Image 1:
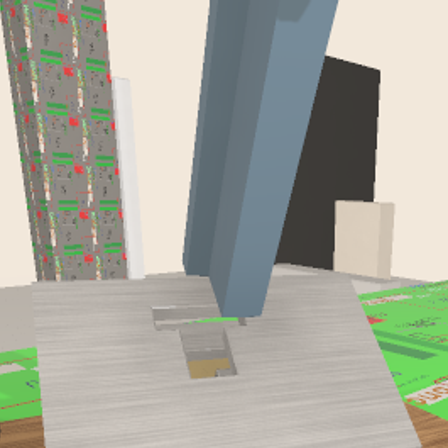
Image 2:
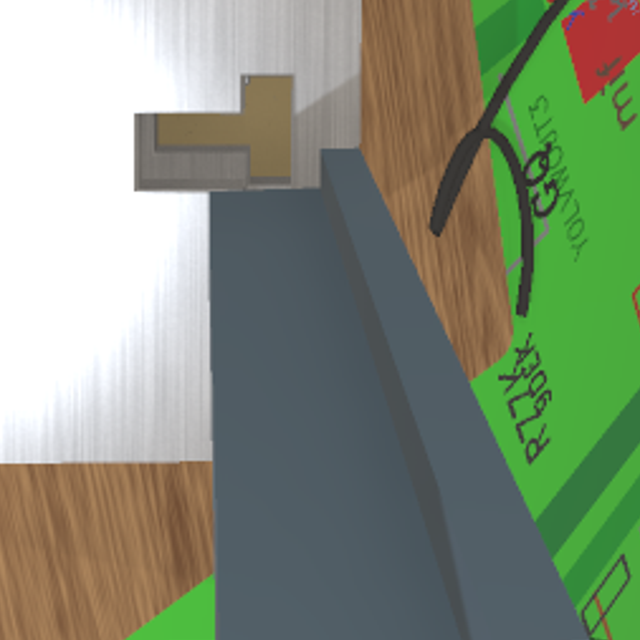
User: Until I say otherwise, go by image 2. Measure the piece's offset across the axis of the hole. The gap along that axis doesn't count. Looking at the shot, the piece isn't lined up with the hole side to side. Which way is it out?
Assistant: Right
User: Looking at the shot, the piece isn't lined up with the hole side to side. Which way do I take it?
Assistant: Left
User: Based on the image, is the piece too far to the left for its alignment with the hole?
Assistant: No
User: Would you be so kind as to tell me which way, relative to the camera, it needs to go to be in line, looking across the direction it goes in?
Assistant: Toward the camera
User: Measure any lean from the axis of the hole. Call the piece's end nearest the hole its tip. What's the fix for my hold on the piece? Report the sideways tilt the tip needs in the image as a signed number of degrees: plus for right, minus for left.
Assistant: 6°
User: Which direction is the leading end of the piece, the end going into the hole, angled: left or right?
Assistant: left
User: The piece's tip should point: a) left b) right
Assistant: b
